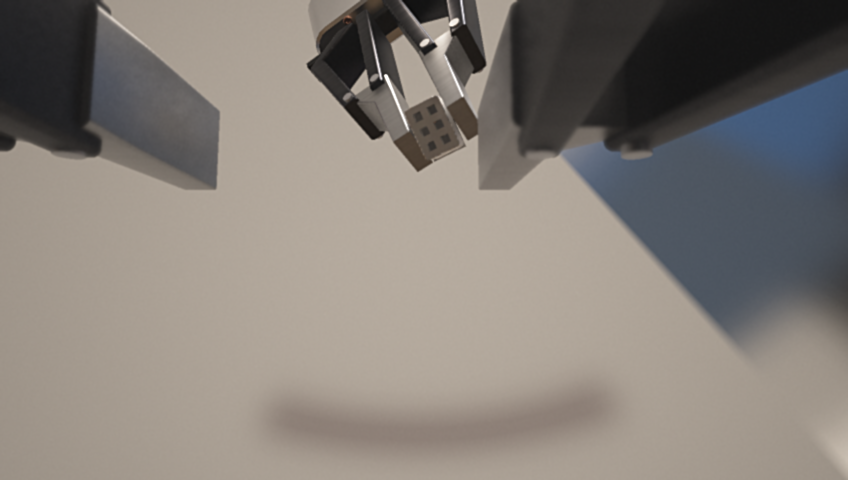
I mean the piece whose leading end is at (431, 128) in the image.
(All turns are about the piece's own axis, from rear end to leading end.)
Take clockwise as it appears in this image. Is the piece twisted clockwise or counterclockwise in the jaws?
Clockwise
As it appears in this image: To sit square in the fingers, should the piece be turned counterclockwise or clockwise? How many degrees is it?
6° counterclockwise
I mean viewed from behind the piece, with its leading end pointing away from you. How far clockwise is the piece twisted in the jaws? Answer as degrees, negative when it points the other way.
-6
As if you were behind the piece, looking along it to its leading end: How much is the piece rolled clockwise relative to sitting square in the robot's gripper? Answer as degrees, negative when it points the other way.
-6
